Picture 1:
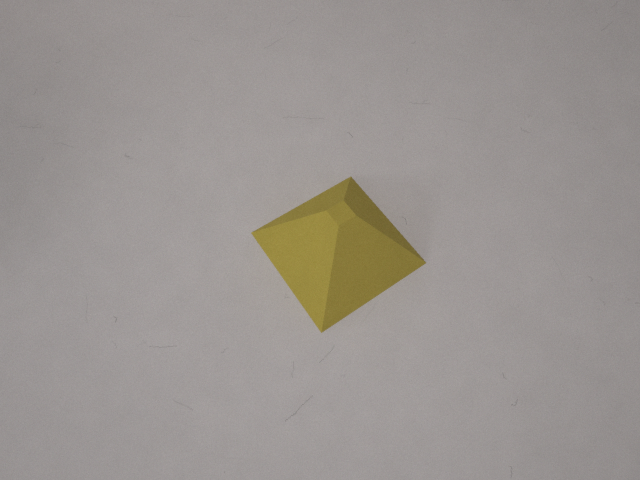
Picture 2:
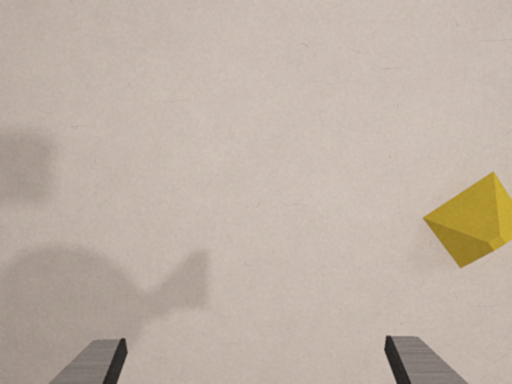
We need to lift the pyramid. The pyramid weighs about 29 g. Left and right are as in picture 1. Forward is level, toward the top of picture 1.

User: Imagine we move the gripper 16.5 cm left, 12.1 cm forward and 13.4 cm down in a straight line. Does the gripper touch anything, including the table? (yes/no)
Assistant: no
